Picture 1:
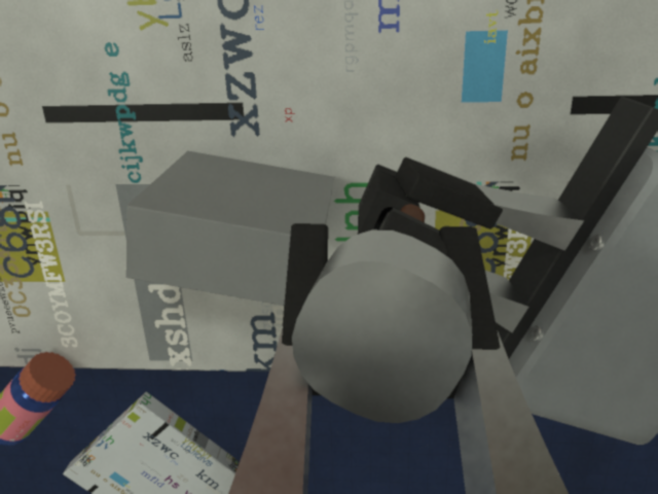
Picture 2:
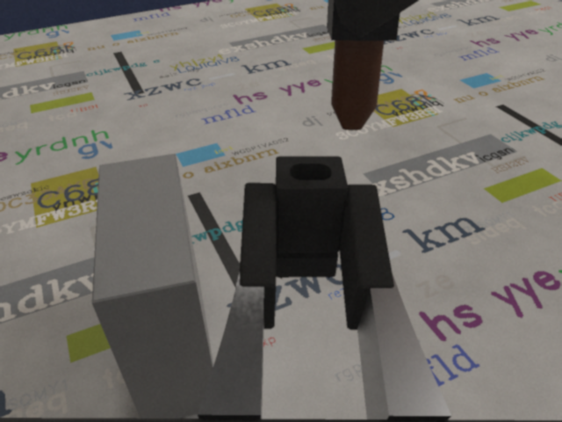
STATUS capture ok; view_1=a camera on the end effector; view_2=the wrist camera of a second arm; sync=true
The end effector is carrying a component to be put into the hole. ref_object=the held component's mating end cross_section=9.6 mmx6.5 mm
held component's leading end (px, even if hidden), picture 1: (409, 216)
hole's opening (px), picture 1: (388, 223)
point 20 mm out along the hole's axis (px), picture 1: (391, 250)
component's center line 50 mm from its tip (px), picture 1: (390, 296)
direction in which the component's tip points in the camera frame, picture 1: [0.20, -0.33, 0.92]
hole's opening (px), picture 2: (310, 171)
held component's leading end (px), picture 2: (351, 127)
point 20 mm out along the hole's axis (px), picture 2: (316, 94)
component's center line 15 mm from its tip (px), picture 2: (357, 57)
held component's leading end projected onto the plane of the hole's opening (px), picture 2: (345, 176)
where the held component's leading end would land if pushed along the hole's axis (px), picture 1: (406, 201)
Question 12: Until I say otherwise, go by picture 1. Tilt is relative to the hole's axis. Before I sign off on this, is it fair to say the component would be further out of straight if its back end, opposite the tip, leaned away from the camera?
No
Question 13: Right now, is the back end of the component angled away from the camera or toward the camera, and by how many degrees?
Toward the camera, 4 degrees
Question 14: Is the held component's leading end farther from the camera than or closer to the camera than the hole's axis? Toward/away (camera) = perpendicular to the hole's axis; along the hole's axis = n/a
closer
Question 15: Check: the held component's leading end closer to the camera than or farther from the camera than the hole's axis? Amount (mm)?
closer, 5.6 mm
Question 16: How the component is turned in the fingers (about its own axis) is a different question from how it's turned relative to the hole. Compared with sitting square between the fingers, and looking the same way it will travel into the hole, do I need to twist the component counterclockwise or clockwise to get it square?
counterclockwise
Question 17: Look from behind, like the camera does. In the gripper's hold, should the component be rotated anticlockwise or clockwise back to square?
It should be rotated anticlockwise by 23 degrees.
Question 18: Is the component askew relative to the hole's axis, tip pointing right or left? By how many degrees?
right, 7°
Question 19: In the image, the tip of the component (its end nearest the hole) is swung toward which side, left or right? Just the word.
right
